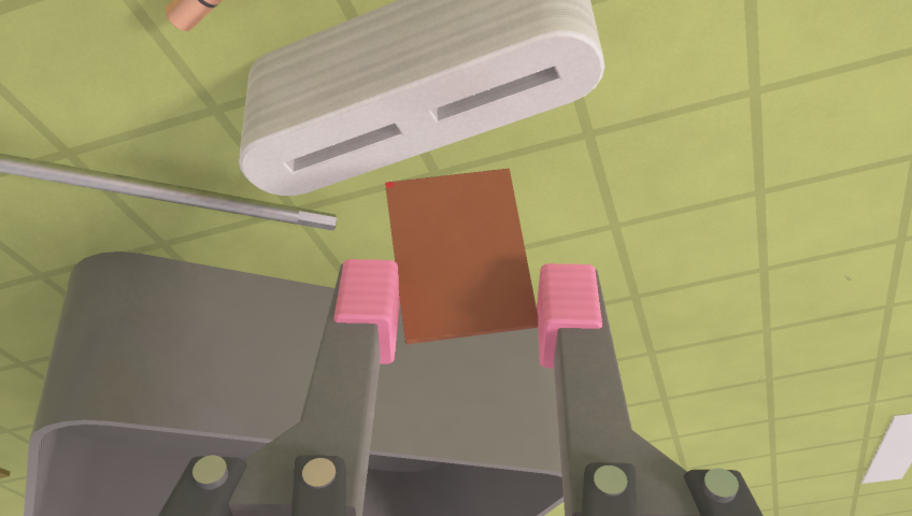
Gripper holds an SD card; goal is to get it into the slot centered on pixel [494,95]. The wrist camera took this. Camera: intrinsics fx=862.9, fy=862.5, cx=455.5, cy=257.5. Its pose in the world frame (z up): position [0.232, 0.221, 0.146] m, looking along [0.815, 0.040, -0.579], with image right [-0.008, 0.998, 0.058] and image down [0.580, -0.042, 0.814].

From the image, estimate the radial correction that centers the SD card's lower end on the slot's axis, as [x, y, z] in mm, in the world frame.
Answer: [-9.9, 9.6, 0.0]
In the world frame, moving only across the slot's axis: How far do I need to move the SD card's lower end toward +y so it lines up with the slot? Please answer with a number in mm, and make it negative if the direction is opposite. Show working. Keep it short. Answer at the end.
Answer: Move to the right ≈ 10.4 mm, along [-0.09, 1.00, 0.00]
Move further from the camera ≈ -9.0 mm, along [1.00, 0.09, 0.00]
y: 10.4 × 1.0 + -9.0 × 0.09 = 9.6 mm
=> 9.6
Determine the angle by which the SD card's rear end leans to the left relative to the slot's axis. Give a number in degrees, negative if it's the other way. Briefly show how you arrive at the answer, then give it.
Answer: Leading end at (447, 177)
30 mm back along its center line: (470, 323)
If it were straight, that would be at (456, 309)
The difference has a component of 12.2 px to the right
At about 5.71 px/mm, that's 12.2 / 5.71 = 2.1 mm
Its rear end leans asin(2.1 / 30) = 4° that way, so its leading end points to the left
=> -4
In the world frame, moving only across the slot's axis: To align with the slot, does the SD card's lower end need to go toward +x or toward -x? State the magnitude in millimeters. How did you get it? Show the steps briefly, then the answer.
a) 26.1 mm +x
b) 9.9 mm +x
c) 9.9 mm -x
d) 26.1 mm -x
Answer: Move to the right ≈ 10.4 mm, along [-0.09, 1.00, 0.00]
Move further from the camera ≈ -9.0 mm, along [1.00, 0.09, 0.00]
x: 10.4 × -0.09 + -9.0 × 1.0 = -9.9 mm
=> c
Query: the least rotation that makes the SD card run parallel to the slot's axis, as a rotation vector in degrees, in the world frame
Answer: [5, -12, 0]
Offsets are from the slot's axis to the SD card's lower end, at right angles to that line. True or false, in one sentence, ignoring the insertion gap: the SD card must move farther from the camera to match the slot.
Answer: False, it must not move farther from the camera.
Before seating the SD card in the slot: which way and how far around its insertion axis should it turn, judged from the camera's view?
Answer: counterclockwise 24°
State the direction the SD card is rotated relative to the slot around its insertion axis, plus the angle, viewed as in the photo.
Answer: clockwise, 24°
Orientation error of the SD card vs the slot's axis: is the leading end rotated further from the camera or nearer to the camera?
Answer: nearer
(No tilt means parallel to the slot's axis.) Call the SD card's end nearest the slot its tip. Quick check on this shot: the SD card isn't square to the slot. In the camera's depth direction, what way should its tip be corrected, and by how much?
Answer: Away from the camera, 12°
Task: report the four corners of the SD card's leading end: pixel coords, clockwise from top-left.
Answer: (384, 181), (509, 167), (508, 173), (385, 186)
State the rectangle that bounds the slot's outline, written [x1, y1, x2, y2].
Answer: [430, 67, 559, 122]
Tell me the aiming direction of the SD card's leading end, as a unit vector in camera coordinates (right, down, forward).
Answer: [-0.14, -0.91, 0.39]
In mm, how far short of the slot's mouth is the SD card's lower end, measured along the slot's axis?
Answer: 11.5 mm
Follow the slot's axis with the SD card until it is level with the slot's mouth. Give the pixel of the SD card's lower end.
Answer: (444, 133)
